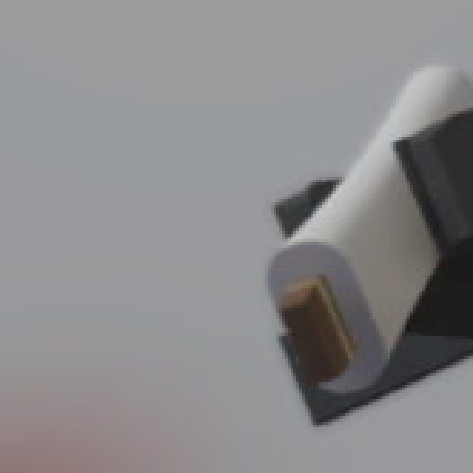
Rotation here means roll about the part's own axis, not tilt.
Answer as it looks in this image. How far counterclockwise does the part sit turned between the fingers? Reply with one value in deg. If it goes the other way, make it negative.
-8

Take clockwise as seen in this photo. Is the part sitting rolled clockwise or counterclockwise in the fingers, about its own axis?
Clockwise

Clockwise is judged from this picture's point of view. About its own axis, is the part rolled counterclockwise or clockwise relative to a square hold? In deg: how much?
Clockwise, 8 degrees

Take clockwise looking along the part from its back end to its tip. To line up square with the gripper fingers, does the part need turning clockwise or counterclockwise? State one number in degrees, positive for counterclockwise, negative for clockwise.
-8
